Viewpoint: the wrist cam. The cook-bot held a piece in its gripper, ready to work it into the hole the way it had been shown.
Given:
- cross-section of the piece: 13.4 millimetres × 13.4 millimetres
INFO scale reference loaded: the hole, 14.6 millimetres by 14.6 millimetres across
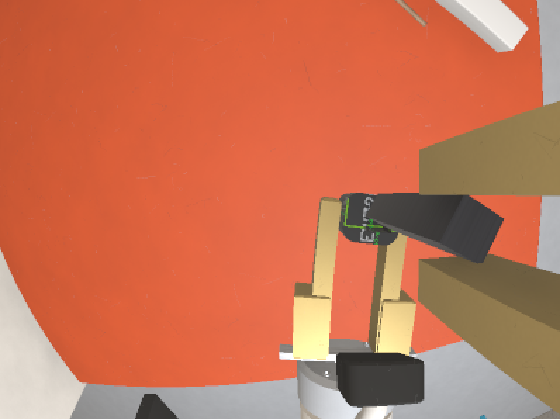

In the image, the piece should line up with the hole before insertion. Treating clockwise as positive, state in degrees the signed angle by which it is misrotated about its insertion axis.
+22°

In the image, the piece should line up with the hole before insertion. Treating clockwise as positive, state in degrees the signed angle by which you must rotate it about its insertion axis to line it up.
-22°

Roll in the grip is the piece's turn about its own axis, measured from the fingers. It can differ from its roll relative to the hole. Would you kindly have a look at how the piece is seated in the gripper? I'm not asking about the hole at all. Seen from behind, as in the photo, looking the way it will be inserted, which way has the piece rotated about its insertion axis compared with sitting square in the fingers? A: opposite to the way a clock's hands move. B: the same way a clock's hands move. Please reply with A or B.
B

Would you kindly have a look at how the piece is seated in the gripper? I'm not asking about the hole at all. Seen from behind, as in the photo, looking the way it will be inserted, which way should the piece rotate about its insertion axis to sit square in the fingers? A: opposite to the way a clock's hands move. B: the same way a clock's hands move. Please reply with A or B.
A

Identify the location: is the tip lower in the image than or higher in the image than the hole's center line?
higher

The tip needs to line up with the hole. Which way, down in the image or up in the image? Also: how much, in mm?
down, 4.3 mm

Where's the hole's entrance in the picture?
[379, 218]

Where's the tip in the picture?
[382, 210]

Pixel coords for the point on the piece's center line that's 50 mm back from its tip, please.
[415, 217]

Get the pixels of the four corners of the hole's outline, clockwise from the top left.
[368, 203], [394, 206], [391, 233], [364, 230]

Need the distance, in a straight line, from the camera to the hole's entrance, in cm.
16.9 cm

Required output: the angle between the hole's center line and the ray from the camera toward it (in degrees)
14 degrees

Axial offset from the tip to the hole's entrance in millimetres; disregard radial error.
Can't tell exactly from nearly end-on: roughly 0 to 7 mm. A side view would help.

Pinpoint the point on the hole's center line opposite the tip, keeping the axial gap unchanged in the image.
[381, 219]

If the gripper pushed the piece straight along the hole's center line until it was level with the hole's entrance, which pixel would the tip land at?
[380, 210]
